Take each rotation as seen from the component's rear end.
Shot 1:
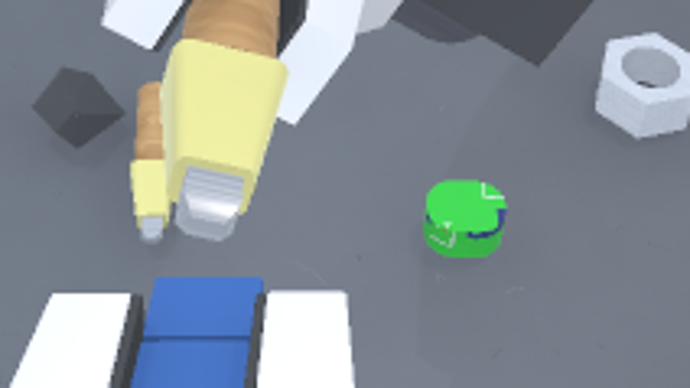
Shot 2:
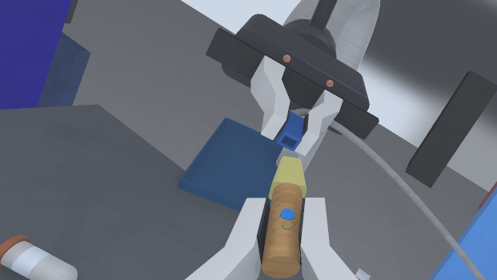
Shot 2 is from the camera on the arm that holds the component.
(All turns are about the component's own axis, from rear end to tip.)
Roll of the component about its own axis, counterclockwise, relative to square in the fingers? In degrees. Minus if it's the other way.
-15
